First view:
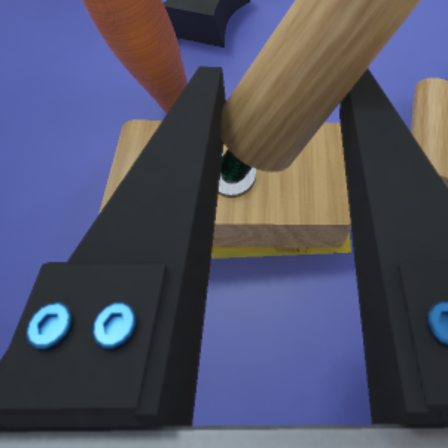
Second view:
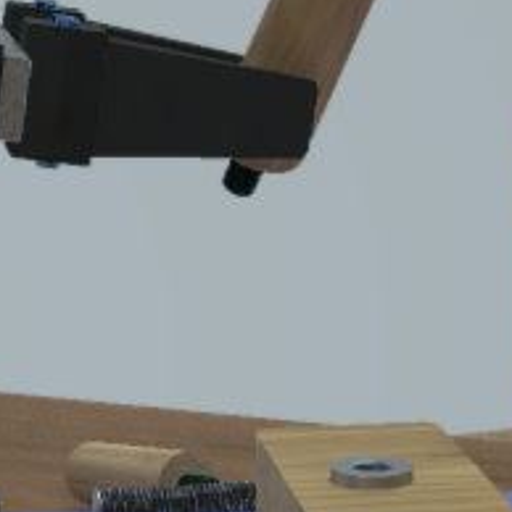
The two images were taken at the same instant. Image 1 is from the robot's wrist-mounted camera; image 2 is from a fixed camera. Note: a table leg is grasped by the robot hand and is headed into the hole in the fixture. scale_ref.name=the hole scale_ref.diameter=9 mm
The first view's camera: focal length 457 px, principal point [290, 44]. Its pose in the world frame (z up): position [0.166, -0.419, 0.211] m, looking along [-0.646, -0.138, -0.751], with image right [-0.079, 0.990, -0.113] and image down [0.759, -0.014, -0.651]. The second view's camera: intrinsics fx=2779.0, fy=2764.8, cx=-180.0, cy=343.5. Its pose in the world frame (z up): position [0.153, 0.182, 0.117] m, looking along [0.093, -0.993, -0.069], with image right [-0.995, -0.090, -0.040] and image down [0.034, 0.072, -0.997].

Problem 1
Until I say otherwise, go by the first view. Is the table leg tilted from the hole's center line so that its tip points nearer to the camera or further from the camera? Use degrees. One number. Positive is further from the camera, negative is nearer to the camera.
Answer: -12

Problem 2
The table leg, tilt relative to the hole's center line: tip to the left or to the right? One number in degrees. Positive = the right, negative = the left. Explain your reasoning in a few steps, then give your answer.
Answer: Tip at [231, 169]
50 mm back along its center line: [343, 17]
If it were straight, that would be at [214, 37]
The difference has a component of 138.7 px to the right
At about 5.27 px/mm, that's 138.7 / 5.27 = 26.3 mm
Its rear end leans asin(26.3 / 50) = 32° that way, so its tip points to the left
So: -32

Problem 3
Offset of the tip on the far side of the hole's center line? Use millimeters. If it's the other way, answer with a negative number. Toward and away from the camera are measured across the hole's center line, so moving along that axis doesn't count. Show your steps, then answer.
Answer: The first view: tip at [231, 169], hole at [232, 172]
The second view: tip at [237, 186], hole at [372, 465]
Let g be the gap along the axis, d the offset away from the first view's camera, and s the offset to the right in the first view
s ≈ -0.1 mm
In the first view it looks 0.7 mm out along the axis: 0.43 g + 0.9 d = 0.7
In the second view it looks 62.8 mm out along the axis: 0.96 g + 0.1 d - 0.24 s = 62.8
Solving: g = 68.7 mm, d = -32.1 mm
So: -32.1
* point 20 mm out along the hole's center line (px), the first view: [229, 148]
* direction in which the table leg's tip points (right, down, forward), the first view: [-0.51, 0.74, 0.43]
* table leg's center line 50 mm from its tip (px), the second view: [317, 10]
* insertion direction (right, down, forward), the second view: [0.04, 0.97, 0.22]
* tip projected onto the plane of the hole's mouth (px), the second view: [239, 478]
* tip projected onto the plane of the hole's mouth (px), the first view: [242, 253]

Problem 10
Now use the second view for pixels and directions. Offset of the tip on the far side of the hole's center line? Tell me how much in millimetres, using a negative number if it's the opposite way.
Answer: -11.3

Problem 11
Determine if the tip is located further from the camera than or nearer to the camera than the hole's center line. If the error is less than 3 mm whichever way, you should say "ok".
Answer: nearer
